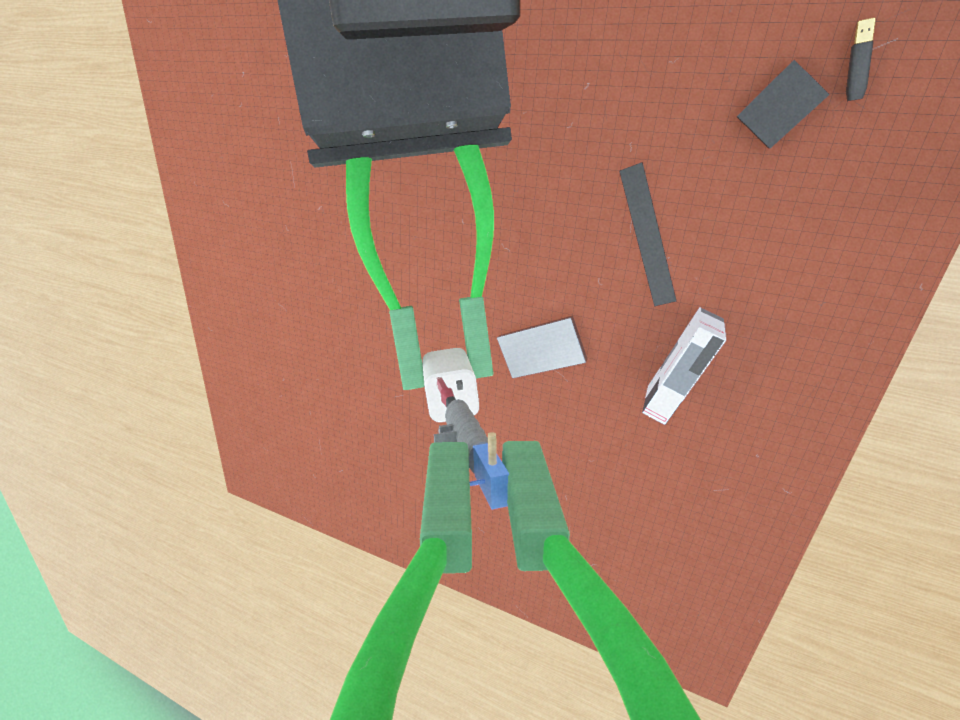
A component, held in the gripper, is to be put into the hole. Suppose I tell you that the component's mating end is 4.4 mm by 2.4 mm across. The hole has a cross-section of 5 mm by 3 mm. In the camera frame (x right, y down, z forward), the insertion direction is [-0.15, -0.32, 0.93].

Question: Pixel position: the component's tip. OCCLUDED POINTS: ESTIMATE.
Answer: (439, 381)

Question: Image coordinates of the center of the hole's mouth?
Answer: (459, 385)

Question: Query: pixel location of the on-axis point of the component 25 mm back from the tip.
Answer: (452, 406)

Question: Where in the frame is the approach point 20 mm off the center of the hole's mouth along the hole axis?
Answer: (465, 403)

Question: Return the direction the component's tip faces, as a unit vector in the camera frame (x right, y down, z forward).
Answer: [-0.28, -0.32, 0.91]

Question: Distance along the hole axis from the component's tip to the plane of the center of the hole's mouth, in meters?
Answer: 0.0117 m

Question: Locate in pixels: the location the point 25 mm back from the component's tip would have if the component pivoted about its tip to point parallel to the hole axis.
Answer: (443, 406)

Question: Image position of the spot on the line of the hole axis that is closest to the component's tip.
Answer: (462, 395)

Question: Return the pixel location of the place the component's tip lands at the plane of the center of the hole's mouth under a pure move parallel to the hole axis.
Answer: (437, 371)

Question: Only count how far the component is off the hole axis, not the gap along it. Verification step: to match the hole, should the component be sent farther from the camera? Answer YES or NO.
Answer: YES

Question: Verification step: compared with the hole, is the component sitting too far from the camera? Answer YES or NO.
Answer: NO

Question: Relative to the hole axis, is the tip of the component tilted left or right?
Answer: left

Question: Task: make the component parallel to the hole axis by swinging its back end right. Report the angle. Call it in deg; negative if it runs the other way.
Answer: -7

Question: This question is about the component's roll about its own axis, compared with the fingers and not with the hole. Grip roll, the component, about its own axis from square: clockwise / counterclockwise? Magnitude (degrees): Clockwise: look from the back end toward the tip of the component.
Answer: 2° counterclockwise
